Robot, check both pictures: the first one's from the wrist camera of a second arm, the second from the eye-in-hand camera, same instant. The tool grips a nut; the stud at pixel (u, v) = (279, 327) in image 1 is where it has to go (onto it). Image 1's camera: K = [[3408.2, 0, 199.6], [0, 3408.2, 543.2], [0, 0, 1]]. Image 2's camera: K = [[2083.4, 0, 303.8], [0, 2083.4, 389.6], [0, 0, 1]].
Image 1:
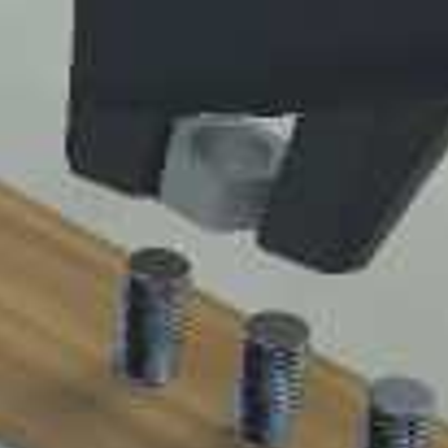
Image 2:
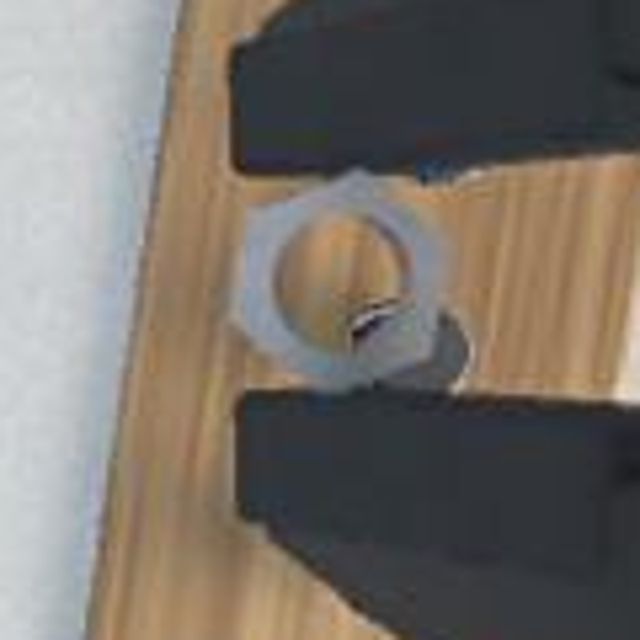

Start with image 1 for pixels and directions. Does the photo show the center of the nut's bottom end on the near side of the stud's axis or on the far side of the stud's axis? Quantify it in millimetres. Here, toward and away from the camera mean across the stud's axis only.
near side, 5 mm
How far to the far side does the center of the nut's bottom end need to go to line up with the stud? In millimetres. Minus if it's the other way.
+5
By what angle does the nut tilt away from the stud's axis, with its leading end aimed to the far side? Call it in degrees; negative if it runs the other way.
+1
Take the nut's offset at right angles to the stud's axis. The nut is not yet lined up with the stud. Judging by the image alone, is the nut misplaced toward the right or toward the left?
Toward the left
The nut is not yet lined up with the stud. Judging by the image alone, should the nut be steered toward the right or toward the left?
Toward the right
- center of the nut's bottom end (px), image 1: [220, 200]
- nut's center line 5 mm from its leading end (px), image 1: [230, 148]
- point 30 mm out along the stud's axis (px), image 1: [334, 14]
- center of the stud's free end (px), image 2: [423, 352]
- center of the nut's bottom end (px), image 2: [330, 280]
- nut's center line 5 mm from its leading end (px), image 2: [342, 283]
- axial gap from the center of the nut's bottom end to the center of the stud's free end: 14 mm
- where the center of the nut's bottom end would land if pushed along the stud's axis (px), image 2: [301, 281]
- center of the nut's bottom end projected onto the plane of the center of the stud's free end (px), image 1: [197, 344]
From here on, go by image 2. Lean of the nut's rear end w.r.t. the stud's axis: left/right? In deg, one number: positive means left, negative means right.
0
